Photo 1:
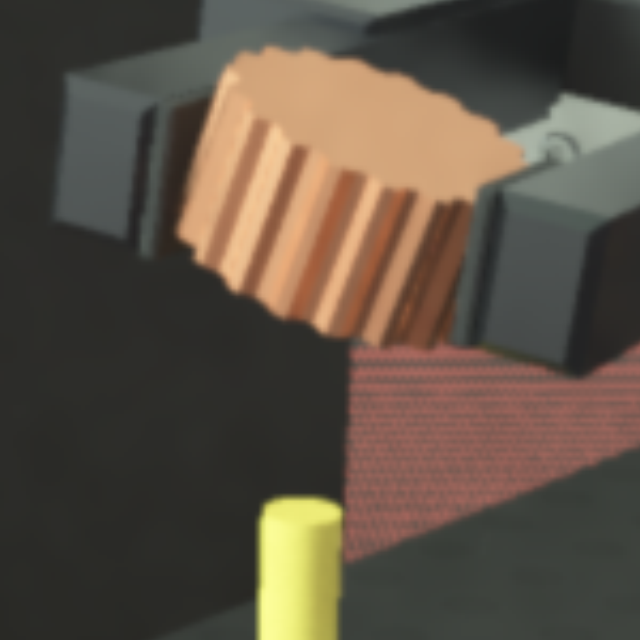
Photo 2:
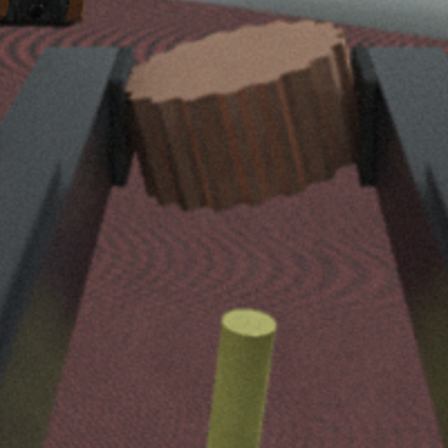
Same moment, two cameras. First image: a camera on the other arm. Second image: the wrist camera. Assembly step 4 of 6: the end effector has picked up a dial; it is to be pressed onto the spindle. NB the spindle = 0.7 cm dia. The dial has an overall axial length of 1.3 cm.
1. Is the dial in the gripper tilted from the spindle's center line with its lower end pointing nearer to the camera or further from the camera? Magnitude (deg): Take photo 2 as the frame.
Further, 1°
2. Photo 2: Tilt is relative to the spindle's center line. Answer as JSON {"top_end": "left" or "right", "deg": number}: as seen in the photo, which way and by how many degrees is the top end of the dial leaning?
{"top_end": "left", "deg": 20}
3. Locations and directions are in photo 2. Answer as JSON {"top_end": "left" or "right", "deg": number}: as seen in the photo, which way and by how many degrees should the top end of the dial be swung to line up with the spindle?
{"top_end": "right", "deg": 20}
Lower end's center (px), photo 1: [329, 267]
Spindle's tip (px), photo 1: [302, 511]
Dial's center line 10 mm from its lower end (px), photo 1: [370, 162]
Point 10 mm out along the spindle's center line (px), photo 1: [306, 403]
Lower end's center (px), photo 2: [256, 161]
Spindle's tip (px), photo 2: [249, 322]
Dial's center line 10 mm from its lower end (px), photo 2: [237, 85]
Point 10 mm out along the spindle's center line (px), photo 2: [258, 253]
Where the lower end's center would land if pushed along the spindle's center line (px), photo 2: [236, 321]
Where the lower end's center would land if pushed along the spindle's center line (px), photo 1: [320, 514]
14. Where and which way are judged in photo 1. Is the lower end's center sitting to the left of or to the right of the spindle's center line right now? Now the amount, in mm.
Right, 1.6 mm
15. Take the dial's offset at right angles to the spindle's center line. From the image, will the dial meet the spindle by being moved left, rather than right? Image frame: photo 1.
Yes
